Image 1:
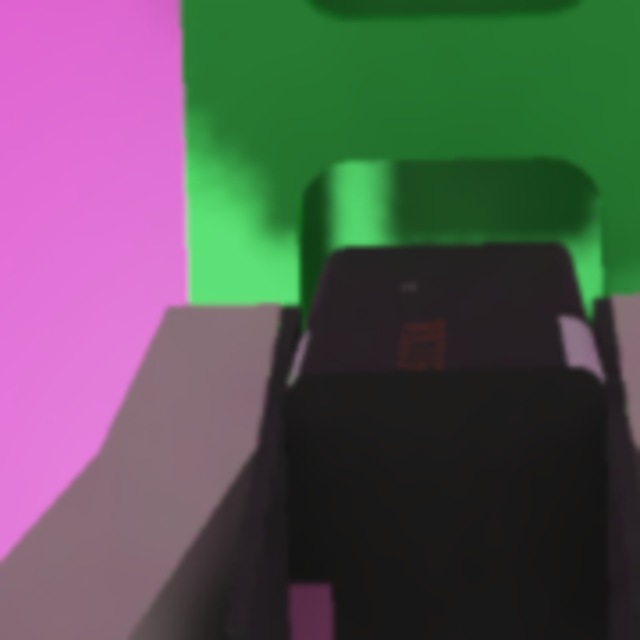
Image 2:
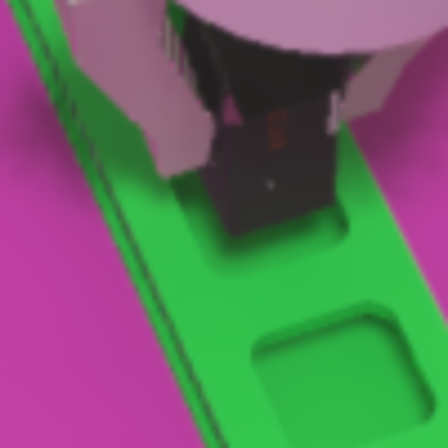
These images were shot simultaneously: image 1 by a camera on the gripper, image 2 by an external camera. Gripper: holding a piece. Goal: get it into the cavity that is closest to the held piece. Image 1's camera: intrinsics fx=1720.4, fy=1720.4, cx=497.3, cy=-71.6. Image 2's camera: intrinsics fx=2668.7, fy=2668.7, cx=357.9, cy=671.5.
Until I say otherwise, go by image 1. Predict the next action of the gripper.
It's lined up and straight, so slide it straight in.
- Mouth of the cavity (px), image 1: [452, 310]
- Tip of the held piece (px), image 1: [451, 366]
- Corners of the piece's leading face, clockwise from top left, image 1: [323, 246], [573, 240], [578, 484], [330, 490]
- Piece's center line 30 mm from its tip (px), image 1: [448, 486]
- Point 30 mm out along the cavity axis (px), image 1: [448, 408]
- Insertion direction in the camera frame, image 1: [-0.01, -0.07, 1.00]
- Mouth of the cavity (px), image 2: [259, 203]
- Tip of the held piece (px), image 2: [262, 176]
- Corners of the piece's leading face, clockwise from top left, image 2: [186, 148], [295, 114], [339, 204], [228, 239]
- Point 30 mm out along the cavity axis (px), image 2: [258, 115]
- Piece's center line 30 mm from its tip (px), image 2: [262, 85]
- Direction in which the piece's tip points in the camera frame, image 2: [-0.03, 0.43, 0.90]
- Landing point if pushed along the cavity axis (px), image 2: [263, 210]
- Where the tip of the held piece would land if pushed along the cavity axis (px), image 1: [452, 329]
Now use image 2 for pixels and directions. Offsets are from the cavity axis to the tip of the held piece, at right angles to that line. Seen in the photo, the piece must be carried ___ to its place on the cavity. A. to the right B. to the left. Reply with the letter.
B
